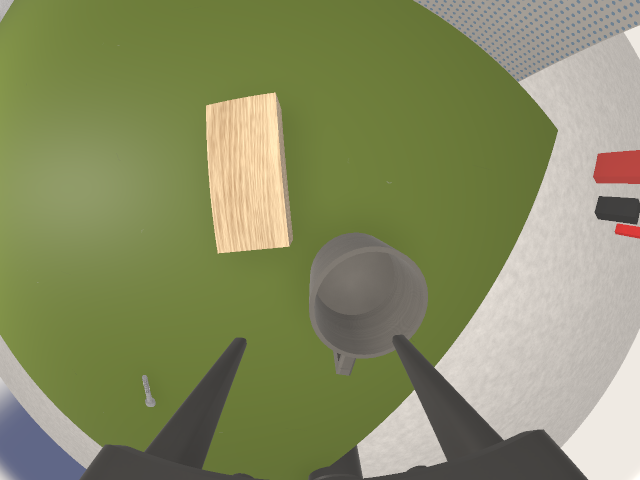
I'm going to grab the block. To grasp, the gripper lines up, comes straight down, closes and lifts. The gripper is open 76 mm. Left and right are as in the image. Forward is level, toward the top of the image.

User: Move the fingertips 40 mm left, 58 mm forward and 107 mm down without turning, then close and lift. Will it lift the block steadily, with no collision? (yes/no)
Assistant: no

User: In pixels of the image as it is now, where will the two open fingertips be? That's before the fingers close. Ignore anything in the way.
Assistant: [228, 217] and [313, 216]

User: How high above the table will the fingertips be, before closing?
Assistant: 12 mm
